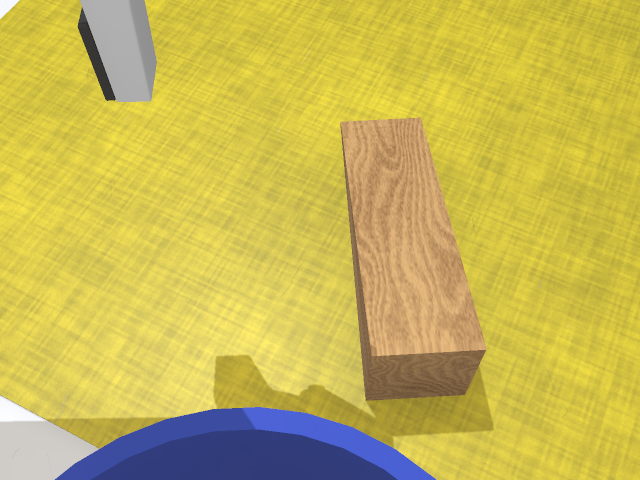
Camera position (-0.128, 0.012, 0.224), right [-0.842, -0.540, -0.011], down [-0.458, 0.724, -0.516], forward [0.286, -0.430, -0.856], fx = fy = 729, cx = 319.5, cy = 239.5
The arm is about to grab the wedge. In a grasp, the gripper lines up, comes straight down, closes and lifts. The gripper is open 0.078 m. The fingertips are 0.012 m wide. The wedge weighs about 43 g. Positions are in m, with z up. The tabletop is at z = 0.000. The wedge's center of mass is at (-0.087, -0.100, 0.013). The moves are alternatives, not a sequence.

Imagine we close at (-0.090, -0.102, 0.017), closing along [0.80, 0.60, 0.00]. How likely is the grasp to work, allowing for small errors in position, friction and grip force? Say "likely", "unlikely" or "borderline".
likely

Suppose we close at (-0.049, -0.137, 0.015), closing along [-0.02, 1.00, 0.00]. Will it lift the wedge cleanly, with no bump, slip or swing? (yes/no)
no

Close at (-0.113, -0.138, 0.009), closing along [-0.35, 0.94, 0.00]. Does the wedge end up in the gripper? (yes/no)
no

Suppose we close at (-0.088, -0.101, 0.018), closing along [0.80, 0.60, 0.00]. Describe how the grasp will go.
It's held firmly, and lifts cleanly.
